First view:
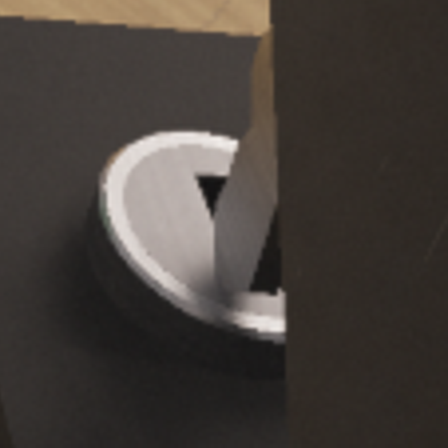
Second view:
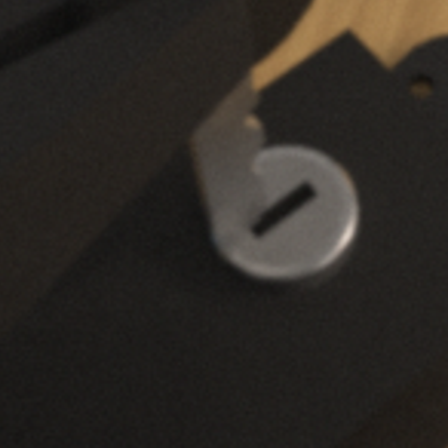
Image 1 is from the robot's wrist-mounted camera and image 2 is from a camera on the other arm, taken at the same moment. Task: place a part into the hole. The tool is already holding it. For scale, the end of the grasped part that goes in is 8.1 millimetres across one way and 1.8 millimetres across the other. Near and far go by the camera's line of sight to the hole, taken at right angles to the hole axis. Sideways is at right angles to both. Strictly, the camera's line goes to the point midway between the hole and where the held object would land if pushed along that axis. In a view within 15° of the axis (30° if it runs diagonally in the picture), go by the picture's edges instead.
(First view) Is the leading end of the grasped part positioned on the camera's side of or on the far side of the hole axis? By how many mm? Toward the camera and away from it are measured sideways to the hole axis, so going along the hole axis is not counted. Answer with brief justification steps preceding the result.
The first view: tip at (232, 276), hole at (233, 227)
The second view: tip at (244, 222), hole at (282, 209)
Let g be the gap along the axis, d the offset away from the first view's camera, and s the offset to the right in the first view
s ≈ 1.1 mm
In the first view it looks -2.8 mm out along the axis: 0.73 g + 0.69 d = -2.8
In the second view it looks -4.5 mm across the axis (right is positive): 0.99 d - 0.11 s = -4.5
Solving: g = 0.3 mm, d = -4.4 mm
Answer: Camera's side, 4.4 mm
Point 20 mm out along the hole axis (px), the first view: (320, 8)
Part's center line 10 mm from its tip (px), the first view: (268, 164)
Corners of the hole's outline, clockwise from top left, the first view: (193, 173), (230, 176), (274, 283), (235, 280)
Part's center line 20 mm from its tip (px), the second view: (226, 127)
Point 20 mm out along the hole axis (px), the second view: (265, 123)
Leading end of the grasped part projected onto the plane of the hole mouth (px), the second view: (245, 223)
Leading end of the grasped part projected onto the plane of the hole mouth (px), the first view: (232, 278)

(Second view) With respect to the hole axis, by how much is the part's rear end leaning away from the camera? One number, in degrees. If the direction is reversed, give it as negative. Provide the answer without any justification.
3

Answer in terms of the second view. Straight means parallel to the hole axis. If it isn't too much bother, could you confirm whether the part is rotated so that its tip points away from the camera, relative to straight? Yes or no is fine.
No
